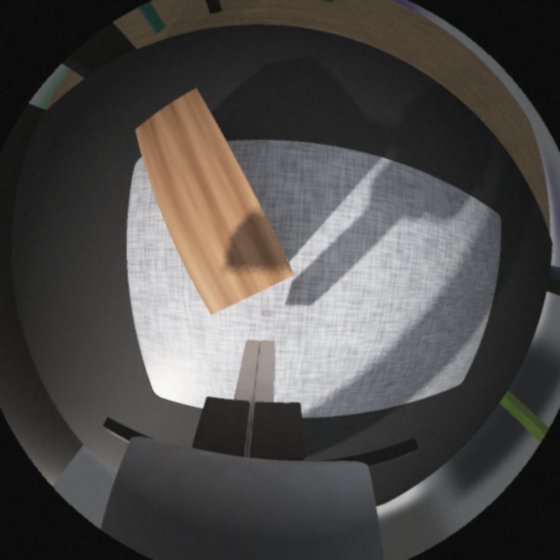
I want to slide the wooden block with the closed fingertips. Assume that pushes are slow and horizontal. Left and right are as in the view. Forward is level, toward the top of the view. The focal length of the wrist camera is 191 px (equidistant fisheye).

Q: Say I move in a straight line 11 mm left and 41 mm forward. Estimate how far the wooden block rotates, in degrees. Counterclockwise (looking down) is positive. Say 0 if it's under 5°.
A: 0

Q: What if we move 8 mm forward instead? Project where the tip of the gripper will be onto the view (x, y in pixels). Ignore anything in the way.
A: (260, 334)

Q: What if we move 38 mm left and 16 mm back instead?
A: (204, 363)
